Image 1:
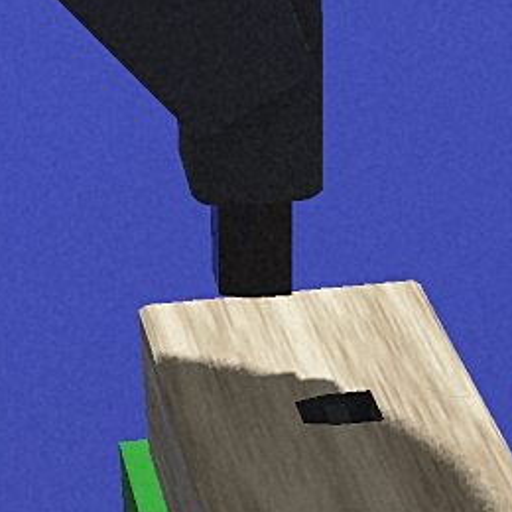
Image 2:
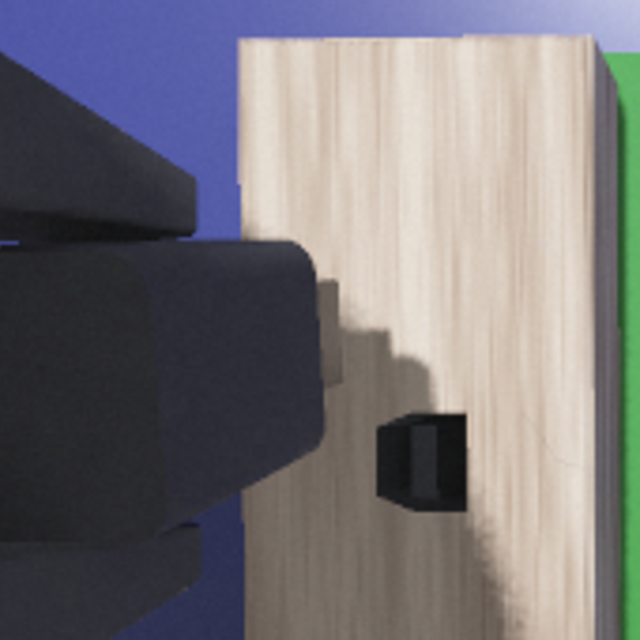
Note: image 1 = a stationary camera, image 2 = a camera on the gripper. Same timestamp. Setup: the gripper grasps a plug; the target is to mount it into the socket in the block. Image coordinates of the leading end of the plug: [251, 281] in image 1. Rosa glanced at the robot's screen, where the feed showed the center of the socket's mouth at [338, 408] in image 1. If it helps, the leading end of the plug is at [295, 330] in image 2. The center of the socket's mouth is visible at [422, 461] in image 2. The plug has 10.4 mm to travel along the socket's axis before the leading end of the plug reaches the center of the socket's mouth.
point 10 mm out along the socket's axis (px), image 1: [333, 314]
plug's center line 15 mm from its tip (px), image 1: [249, 145]
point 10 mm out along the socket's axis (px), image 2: [384, 470]
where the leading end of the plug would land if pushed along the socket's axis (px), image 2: [344, 335]
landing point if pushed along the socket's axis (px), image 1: [256, 377]
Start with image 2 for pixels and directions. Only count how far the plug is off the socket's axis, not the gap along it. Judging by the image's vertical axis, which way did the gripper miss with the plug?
Up
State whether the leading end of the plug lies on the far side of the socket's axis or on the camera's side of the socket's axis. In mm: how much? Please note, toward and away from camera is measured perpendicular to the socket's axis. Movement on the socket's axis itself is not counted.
far side, 6.2 mm
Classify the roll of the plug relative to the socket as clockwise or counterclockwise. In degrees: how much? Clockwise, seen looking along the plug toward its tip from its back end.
0°
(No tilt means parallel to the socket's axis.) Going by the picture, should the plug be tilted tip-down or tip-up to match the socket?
tip-down
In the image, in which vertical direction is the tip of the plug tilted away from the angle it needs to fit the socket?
Up
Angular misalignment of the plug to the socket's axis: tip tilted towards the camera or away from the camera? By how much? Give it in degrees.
away, 1°
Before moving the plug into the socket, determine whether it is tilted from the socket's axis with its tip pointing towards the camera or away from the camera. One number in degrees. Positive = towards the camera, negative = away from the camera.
-1
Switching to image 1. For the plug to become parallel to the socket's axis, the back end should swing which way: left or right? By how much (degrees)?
left, 2°
